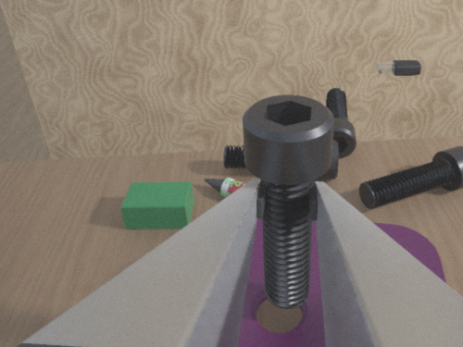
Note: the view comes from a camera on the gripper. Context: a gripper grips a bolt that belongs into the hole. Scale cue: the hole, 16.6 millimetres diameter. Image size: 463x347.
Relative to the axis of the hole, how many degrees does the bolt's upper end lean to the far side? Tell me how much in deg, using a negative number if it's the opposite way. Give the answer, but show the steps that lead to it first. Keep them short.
If it were straight, the bolt would be seen about 39° from end-on
It's seen about 40° from end-on
Its upper end leans 40 - 39 = 1° to the far side, so its tip points to the near side
=> 1

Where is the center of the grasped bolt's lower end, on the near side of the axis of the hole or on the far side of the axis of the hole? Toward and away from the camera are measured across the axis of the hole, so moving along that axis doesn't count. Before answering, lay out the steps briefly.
Tip at [286, 291], hole at [278, 308]
Gap along the axis ≈ 7.3 mm
Pushed straight in, it lands at [286, 304]
Its miss has a component of 3.8 px to the far side
Scale that way ≈ 2.37 px/mm
Offset = 3.8 / 2.37 = 1.6 mm
=> Far side

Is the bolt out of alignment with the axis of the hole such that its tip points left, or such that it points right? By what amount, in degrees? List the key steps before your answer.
Tip at [286, 291]
50 mm back along its center line: [287, 176]
If it were straight, that would be at [286, 177]
The difference has a component of 1.2 px right
At about 3.41 px/mm, that's 1.2 / 3.41 = 0.4 mm
Its upper end leans asin(0.4 / 50) = 0° that way
=> 0°
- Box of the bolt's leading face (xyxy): [266, 275, 307, 308]
